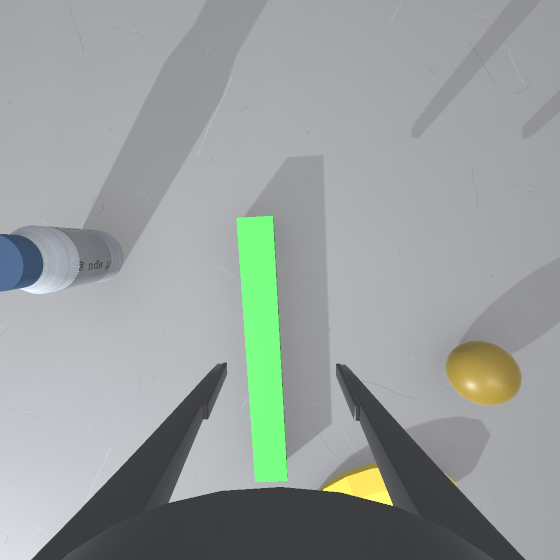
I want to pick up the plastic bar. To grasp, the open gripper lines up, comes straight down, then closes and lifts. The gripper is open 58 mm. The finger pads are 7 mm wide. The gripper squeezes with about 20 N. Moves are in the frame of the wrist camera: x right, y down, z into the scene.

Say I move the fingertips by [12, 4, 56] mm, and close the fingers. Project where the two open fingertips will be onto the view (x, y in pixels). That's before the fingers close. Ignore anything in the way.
[257, 349] and [337, 350]

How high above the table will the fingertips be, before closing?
13 mm

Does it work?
No.

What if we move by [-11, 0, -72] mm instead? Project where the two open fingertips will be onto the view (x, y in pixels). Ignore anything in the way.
[140, 446] and [345, 448]

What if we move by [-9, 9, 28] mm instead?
[221, 368] and [312, 369]

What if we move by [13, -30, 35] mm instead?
[256, 306] and [344, 307]

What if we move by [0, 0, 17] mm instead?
[232, 358] and [330, 359]
